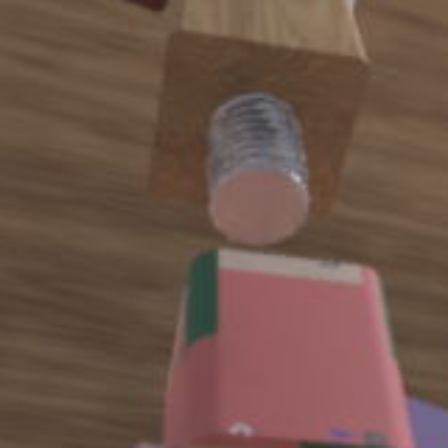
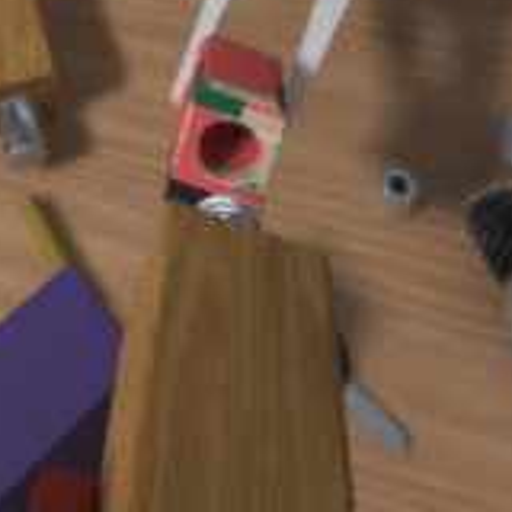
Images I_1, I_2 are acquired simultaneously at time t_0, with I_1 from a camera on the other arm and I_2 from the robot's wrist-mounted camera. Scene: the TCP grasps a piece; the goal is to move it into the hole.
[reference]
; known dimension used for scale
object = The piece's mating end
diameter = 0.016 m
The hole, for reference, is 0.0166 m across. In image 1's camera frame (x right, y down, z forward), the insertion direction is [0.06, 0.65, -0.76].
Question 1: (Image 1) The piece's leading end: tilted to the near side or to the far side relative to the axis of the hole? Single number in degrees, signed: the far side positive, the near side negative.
0
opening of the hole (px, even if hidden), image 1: [267, 341]
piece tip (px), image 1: [259, 207]
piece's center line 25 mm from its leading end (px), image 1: [253, 121]
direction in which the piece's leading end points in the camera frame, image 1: [0.06, 0.65, -0.76]
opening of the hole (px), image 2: [229, 150]
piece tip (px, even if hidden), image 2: [226, 227]
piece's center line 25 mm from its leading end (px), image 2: [223, 316]
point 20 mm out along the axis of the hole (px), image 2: [227, 200]
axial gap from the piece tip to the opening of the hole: 29 mm
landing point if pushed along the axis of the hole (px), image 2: [229, 150]
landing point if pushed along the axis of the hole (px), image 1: [267, 340]
